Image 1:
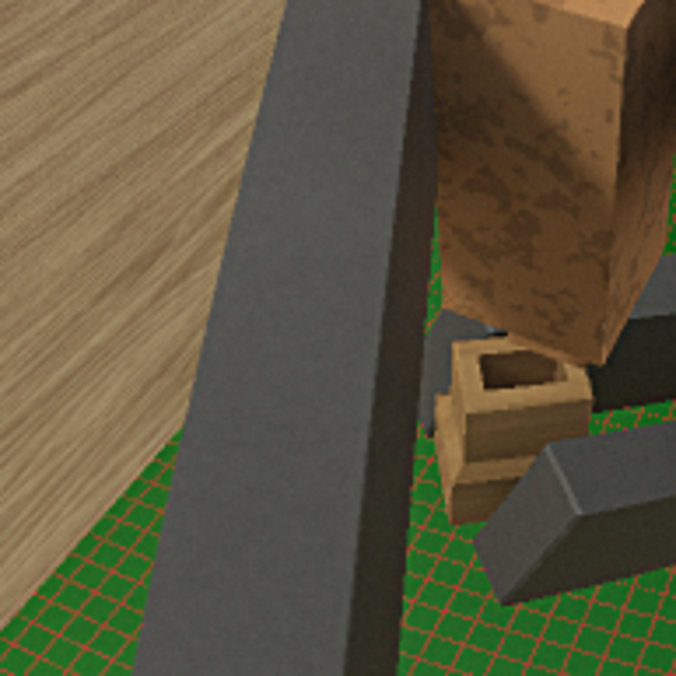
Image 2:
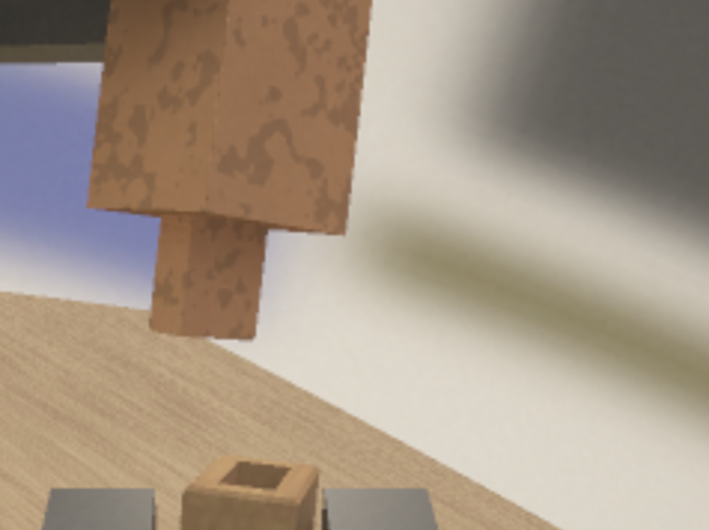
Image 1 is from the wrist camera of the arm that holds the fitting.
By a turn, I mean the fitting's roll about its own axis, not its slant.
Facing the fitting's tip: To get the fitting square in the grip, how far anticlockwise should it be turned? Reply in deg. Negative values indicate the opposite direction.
-25
